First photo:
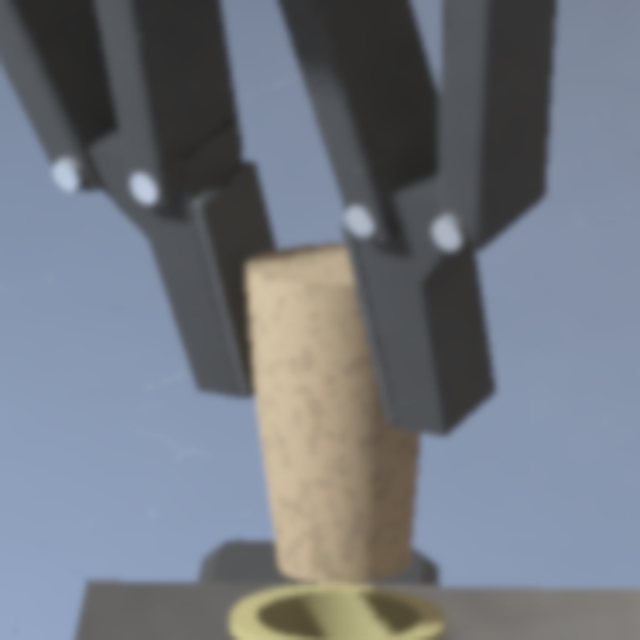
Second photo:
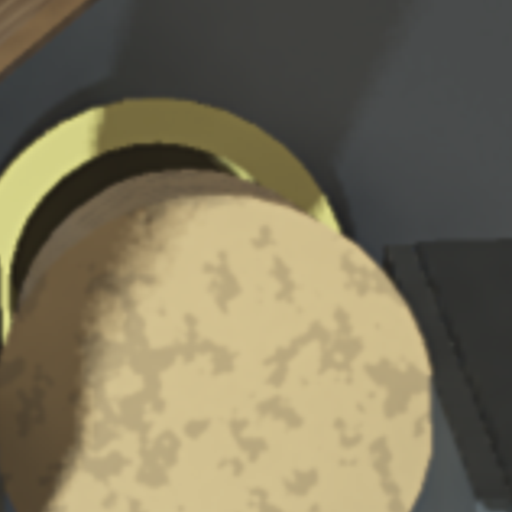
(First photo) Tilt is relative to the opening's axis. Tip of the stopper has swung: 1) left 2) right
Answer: 2
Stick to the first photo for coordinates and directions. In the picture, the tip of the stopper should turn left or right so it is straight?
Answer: left
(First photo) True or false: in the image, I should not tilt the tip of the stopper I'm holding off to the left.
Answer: False
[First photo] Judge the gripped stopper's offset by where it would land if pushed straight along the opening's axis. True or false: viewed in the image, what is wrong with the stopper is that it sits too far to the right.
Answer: True
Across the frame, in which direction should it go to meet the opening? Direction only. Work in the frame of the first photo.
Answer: left
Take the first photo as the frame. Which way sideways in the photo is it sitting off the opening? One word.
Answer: right
